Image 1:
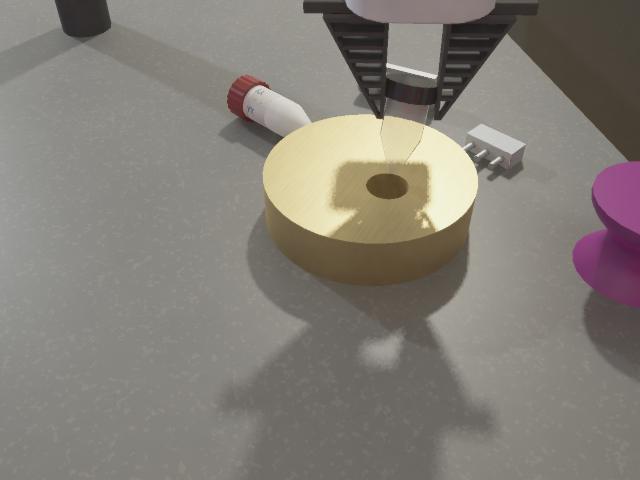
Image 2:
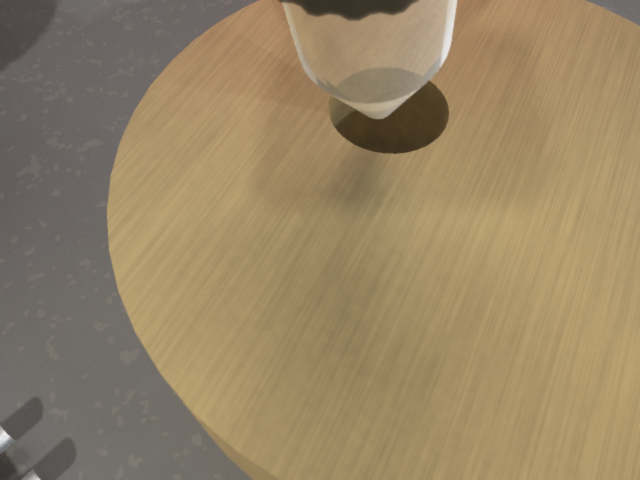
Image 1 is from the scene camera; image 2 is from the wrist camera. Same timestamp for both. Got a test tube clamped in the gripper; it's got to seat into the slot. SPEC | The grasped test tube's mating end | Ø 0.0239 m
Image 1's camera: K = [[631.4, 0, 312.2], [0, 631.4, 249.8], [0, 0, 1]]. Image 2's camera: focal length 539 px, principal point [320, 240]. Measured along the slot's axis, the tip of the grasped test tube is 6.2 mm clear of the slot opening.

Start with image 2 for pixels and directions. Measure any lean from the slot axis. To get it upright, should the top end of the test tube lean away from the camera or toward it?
away
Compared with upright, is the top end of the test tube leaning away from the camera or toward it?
toward
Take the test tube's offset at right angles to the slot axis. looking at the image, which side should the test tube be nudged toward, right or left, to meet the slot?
right
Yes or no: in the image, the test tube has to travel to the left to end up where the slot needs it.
No
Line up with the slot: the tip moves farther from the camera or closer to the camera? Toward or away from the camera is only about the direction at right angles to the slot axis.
farther
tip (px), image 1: [392, 171]
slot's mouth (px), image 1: [387, 185]
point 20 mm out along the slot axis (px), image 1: [389, 157]
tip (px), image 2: [378, 105]
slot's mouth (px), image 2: [388, 107]
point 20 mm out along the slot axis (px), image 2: [400, 24]
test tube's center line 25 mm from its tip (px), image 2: [371, 19]
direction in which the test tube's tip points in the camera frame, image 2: [0.14, 0.27, 0.95]
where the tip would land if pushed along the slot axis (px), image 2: [375, 128]
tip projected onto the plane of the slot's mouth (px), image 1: [392, 180]
